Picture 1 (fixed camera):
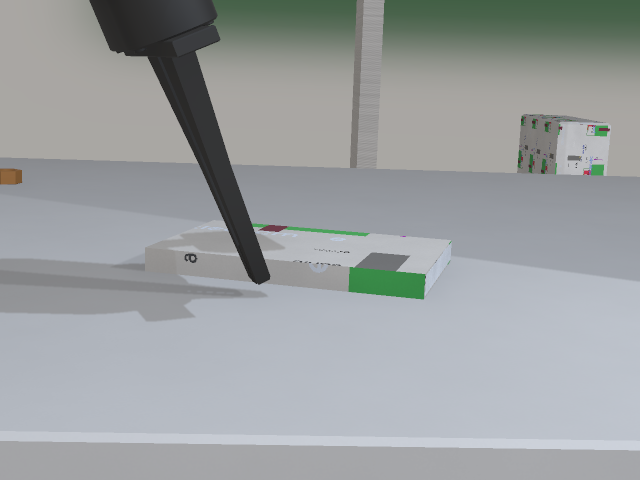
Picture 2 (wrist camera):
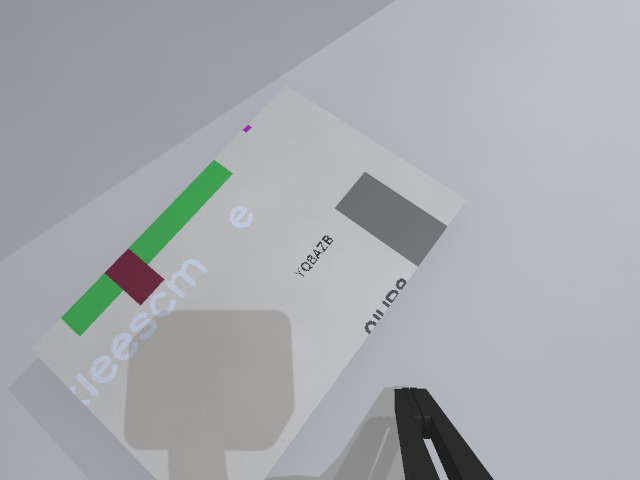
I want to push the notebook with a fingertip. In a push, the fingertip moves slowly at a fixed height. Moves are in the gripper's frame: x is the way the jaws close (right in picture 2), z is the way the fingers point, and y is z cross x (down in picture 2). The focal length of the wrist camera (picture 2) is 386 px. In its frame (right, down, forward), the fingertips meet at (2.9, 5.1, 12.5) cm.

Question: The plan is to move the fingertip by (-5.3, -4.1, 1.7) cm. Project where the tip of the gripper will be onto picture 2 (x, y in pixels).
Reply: (251, 268)

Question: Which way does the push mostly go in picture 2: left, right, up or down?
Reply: left

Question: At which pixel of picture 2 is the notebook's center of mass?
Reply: (261, 275)

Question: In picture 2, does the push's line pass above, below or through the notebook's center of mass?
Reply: Through it

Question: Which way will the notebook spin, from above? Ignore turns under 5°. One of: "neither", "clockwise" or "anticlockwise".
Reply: neither
